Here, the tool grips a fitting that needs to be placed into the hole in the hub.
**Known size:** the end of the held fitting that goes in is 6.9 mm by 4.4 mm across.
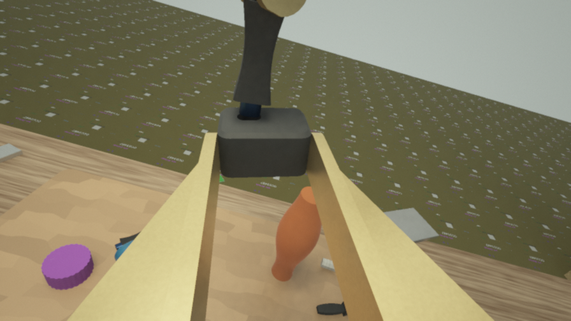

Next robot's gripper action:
Tilt the fitting's back end 8 degrees left and 4 degrees toward the camera, pivoting on its tip. Then guide it straight in.
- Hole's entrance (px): [249, 116]
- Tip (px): [249, 114]
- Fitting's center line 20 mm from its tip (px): [258, 50]
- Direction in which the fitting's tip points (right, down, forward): [-0.19, 0.85, 0.49]
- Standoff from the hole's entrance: 0.6 mm
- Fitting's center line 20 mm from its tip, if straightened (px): [249, 50]
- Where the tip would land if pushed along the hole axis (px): [249, 116]
